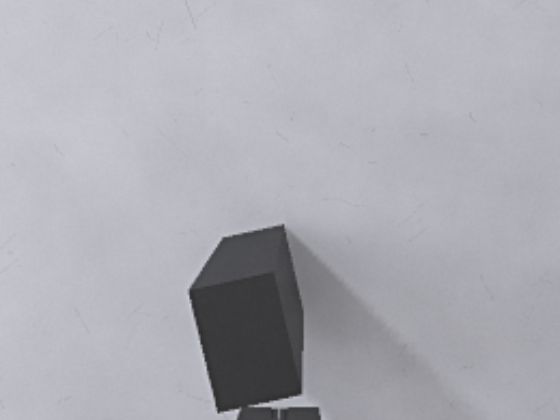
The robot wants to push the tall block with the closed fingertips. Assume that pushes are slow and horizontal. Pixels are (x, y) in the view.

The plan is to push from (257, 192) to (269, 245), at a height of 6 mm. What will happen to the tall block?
It slides, and turns clockwise by about 15° (seen from above).
